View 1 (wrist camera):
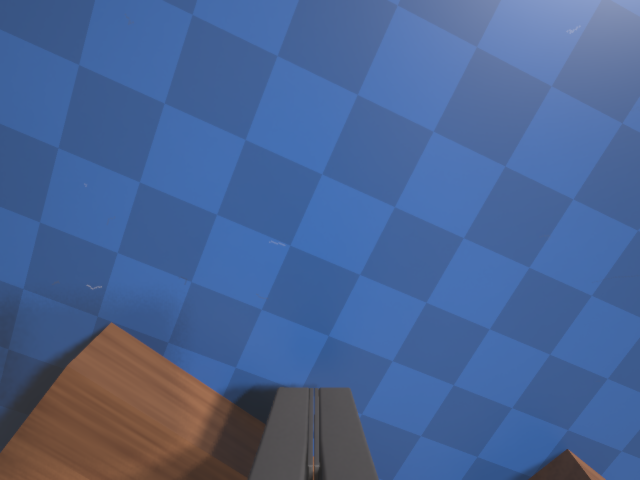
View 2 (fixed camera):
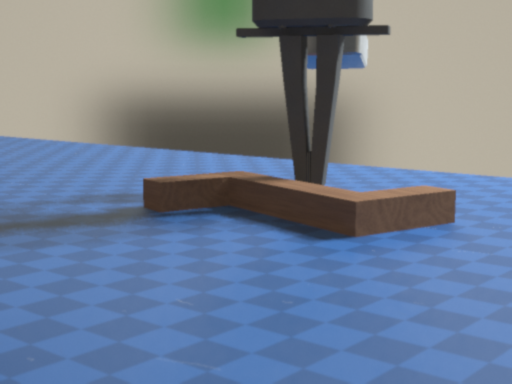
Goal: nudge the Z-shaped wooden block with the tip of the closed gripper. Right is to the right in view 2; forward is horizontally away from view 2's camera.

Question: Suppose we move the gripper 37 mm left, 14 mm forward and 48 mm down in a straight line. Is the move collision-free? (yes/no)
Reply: no
